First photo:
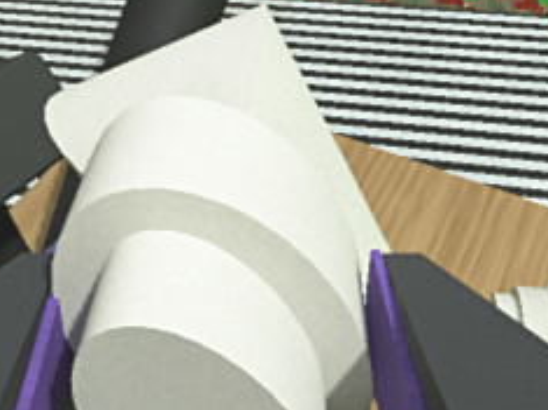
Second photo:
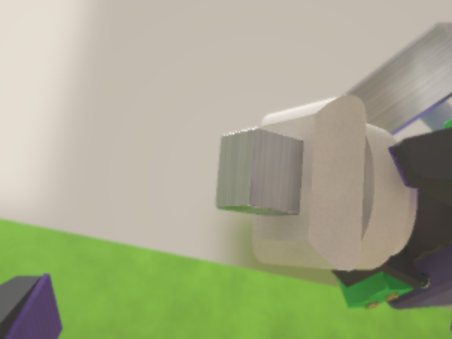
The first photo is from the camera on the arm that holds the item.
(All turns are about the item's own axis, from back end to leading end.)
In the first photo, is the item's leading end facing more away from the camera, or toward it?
Away

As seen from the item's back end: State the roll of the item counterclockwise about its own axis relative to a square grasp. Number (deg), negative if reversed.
27
